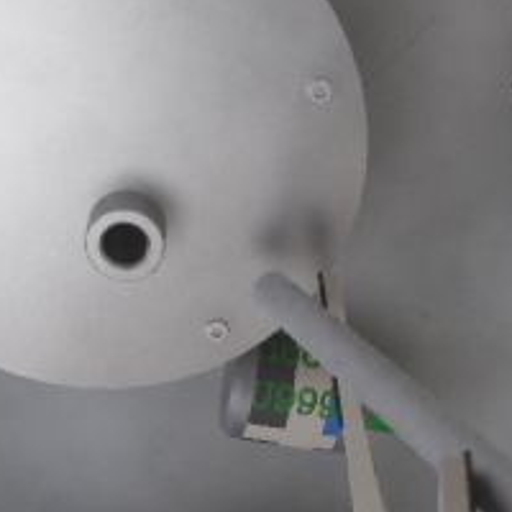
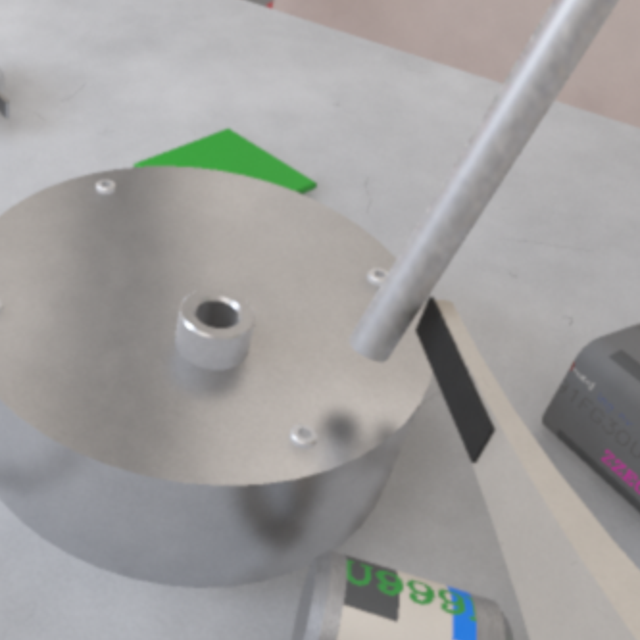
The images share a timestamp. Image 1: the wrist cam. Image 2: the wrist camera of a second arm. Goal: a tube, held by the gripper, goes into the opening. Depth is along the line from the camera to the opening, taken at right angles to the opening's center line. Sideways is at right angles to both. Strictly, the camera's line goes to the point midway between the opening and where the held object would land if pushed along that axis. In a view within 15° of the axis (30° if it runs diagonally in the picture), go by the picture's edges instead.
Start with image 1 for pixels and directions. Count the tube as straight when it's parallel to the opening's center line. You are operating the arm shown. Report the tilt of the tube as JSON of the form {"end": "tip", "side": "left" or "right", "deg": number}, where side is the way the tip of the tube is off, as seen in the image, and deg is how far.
{"end": "tip", "side": "left", "deg": 15}

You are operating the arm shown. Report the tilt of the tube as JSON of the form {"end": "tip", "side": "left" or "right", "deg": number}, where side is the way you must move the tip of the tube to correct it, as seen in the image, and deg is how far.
{"end": "tip", "side": "right", "deg": 15}

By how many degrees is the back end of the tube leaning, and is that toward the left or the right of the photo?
15°, toward the right.

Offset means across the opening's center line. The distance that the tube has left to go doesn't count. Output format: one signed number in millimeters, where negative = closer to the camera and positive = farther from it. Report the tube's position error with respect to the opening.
7.5

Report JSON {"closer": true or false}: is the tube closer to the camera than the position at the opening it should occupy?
{"closer": false}

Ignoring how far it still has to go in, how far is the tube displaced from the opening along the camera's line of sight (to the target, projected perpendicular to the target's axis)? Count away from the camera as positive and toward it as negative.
+7.5 mm

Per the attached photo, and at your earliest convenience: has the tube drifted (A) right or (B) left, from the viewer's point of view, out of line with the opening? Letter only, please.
A

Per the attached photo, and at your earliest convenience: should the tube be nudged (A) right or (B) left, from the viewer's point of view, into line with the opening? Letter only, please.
B

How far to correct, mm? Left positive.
27.6 mm

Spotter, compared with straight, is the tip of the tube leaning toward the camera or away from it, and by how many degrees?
Away from the camera, 11°

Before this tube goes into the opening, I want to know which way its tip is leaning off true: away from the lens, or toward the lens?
Away from the lens
